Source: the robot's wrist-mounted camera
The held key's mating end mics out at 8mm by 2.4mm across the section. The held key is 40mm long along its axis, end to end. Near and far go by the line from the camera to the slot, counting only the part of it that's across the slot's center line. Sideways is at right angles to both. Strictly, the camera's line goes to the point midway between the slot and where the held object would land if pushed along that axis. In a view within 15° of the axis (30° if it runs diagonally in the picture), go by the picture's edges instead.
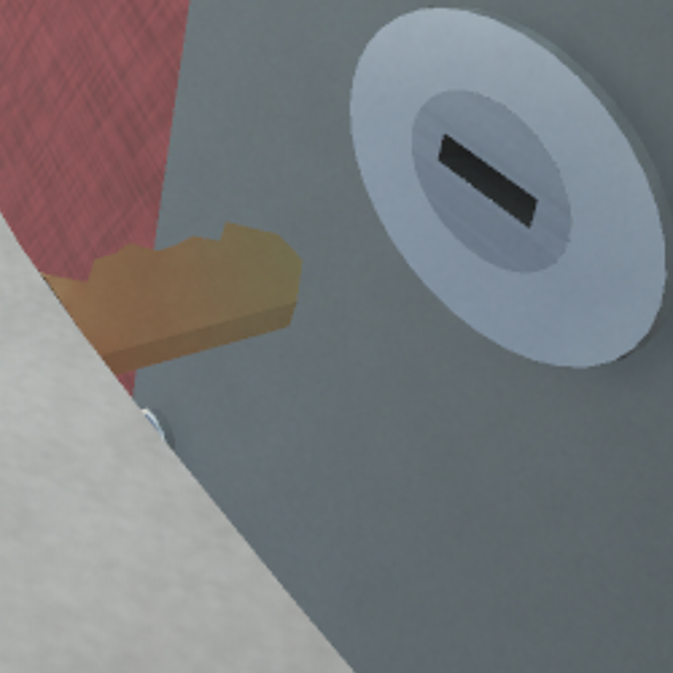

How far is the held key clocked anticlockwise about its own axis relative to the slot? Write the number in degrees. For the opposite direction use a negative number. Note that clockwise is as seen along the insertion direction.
-5
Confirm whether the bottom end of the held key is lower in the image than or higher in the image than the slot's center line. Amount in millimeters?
lower, 1.9 mm
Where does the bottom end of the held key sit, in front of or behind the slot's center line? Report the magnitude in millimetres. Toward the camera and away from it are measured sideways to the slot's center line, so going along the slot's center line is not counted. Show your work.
Tip at (286,259), slot at (485,179)
Gap along the axis ≈ 22.7 mm
Pushed straight in, it lands at (525,197)
Its miss has a component of 27.1 px toward the viewer
Scale that way ≈ 9.8 px/mm
Offset = 27.1 / 9.8 = 2.8 mm
Answer: in front, 2.8 mm
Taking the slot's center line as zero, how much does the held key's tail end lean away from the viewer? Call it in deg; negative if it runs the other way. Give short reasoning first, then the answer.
If it were straight, the held key would be seen about 54° from end-on
It's seen about 54° from end-on
Its tail end leans 54 - 54 = 0°
Answer: 0
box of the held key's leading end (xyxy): [271, 234, 302, 284]
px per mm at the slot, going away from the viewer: 9.5
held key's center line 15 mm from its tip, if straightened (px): (108,305)
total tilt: 0 deg
